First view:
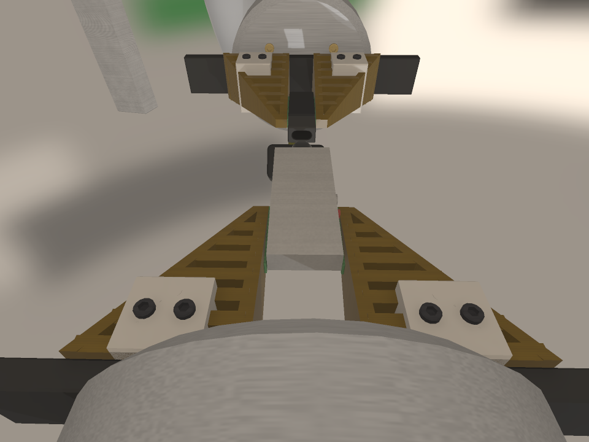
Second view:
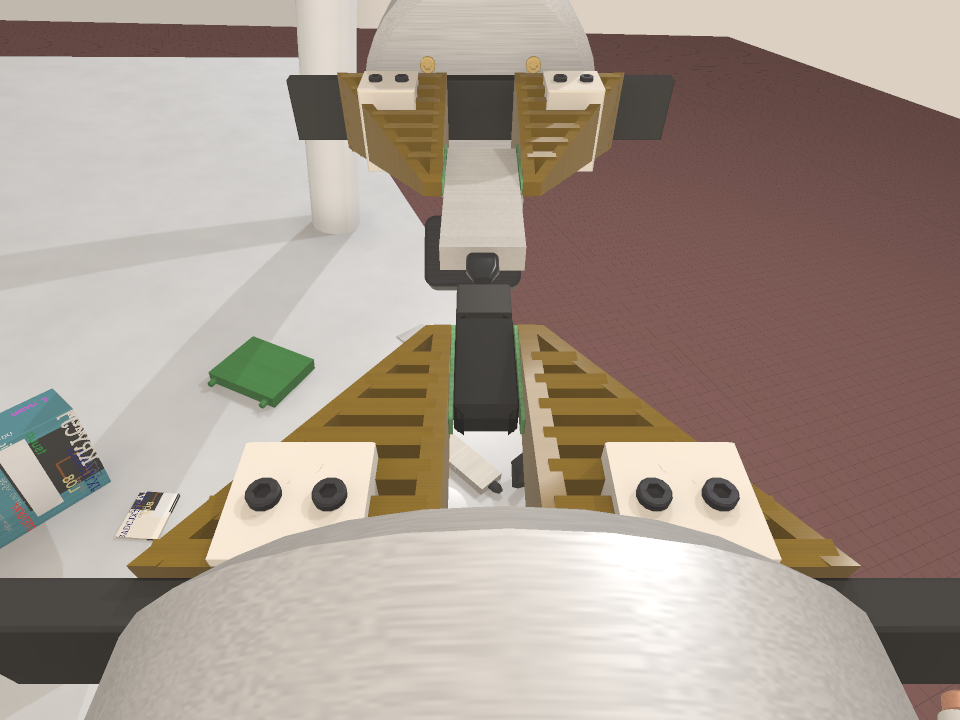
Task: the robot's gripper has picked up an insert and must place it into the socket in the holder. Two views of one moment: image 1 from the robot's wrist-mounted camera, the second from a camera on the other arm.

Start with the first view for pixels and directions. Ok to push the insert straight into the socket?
Yes. It's lined up and straight, so push it straight in.
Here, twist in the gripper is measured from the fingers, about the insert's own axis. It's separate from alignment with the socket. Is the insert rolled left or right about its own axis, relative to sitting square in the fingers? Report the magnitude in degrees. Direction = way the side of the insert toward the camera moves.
0°
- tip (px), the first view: (301, 142)
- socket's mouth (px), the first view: (301, 135)
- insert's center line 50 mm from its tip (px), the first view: (304, 236)
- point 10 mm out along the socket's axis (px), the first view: (301, 148)
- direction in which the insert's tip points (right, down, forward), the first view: [0.01, -0.69, 0.73]
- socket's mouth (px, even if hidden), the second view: (483, 296)
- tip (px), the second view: (482, 280)
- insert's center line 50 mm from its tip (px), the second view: (481, 174)
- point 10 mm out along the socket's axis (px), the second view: (482, 269)
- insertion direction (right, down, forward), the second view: [0.00, 0.70, -0.71]
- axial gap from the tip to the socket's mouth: 5.4 mm
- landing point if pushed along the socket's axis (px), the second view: (483, 296)
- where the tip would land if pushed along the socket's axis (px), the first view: (301, 135)
